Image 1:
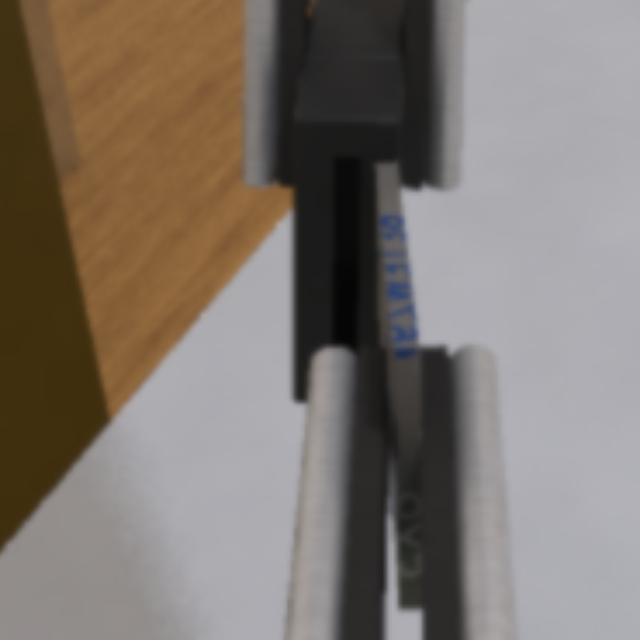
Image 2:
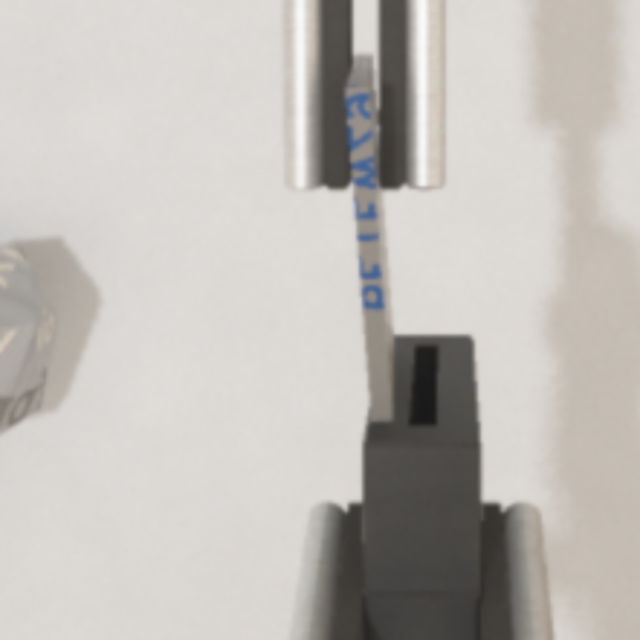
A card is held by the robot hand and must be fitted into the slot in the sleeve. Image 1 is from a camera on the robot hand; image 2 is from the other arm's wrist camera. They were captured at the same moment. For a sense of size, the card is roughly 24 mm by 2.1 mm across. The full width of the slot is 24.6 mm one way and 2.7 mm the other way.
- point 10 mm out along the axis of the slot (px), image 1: (341, 326)
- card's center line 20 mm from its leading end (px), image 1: (400, 392)
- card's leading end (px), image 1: (388, 272)
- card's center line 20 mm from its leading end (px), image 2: (369, 185)
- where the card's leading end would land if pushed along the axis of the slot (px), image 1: (389, 268)
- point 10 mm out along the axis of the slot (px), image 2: (424, 286)

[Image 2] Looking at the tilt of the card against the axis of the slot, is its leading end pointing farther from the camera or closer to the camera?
farther
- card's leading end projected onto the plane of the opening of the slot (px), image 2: (383, 381)
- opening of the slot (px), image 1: (346, 267)
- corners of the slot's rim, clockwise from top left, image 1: (334, 156), (361, 156), (357, 372), (331, 372)
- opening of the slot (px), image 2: (424, 381)
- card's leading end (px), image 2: (383, 374)

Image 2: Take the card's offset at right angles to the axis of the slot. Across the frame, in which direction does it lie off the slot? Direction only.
left

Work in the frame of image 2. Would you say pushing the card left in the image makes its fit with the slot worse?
Yes

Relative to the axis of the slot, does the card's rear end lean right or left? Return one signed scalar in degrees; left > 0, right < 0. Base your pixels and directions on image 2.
4

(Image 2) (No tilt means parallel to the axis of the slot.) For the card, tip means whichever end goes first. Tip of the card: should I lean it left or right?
Left.

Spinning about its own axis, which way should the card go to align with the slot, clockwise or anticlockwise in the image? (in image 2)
It should go clockwise.

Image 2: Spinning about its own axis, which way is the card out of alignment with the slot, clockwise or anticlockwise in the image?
It's out anticlockwise.

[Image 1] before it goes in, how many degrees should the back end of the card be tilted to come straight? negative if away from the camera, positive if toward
-3°
